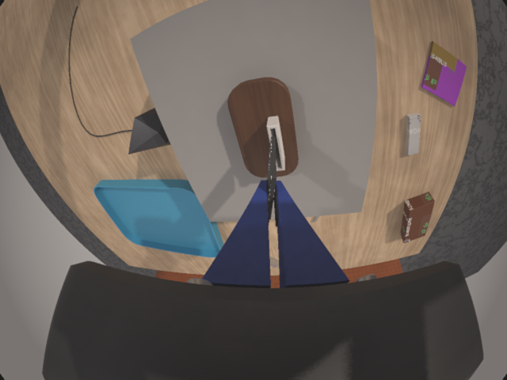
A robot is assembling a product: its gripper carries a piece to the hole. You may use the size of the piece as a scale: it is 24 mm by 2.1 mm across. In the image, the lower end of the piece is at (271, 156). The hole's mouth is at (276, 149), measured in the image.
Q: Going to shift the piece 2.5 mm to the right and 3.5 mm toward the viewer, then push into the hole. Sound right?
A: Not yet. Swing the piece's rear end 2.8° to the left, pivoting on its leading end. Twist it 14.1° anticlockwise, as seen from its rear end. Then make that move, and push it straight in.
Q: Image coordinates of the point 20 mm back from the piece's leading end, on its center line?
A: (271, 181)
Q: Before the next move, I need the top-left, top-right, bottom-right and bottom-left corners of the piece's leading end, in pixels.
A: (270, 136), (275, 136), (271, 175), (267, 174)
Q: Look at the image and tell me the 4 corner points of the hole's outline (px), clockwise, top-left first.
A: (270, 128), (275, 128), (282, 168), (277, 169)
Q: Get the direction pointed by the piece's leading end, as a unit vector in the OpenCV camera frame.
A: [0.07, -0.68, 0.73]
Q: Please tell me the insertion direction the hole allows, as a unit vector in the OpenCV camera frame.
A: [0.12, -0.66, 0.75]
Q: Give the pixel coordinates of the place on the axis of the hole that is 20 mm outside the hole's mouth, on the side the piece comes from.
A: (275, 172)
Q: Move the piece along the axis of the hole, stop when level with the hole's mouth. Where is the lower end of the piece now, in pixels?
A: (271, 155)
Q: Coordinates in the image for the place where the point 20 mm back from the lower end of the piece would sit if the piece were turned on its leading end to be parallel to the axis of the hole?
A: (268, 180)
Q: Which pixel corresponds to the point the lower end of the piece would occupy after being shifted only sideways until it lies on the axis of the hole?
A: (276, 151)
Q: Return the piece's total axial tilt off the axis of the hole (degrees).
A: 3.1
